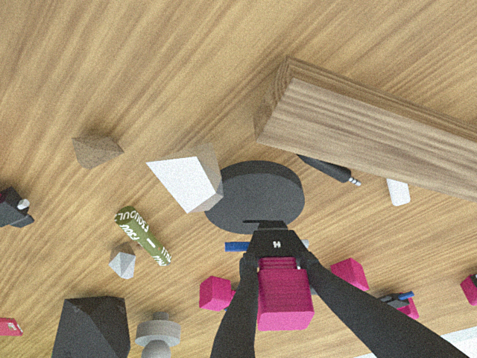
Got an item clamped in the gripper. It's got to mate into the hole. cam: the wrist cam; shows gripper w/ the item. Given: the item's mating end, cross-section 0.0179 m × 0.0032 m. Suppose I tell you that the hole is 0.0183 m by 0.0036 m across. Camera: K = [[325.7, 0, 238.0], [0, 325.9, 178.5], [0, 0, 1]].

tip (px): (271, 221)
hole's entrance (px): (255, 221)
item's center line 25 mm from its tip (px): (276, 259)
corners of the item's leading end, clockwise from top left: (260, 220), (283, 220), (282, 222), (260, 223)
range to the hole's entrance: 22.9 cm
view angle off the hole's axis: 56.2 degrees
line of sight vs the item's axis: 55.3 degrees
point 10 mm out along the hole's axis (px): (256, 233)
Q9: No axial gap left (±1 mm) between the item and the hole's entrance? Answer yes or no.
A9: no
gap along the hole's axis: 18.8 mm
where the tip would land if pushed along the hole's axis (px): (268, 196)
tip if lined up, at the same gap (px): (257, 245)
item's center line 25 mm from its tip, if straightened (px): (276, 260)
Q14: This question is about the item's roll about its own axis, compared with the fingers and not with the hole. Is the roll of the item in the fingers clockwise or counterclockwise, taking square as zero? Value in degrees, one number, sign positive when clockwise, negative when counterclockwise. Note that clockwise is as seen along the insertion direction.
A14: 0.0
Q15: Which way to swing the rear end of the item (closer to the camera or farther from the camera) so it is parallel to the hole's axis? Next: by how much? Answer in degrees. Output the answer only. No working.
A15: 1.3 degrees farther
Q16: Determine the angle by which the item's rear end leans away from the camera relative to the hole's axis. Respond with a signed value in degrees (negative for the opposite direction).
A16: -1.3
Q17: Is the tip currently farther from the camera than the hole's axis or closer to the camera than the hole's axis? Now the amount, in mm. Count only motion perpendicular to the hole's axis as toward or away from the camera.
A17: 26.2 mm closer
